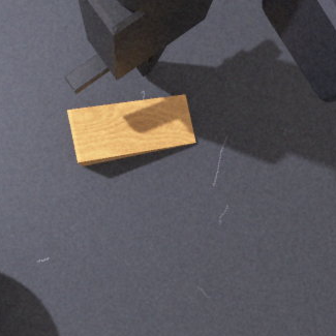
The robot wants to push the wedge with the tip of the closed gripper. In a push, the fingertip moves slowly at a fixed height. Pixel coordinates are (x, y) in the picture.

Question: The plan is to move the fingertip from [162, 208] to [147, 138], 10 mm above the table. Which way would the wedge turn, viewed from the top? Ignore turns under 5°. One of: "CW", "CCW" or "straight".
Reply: CCW
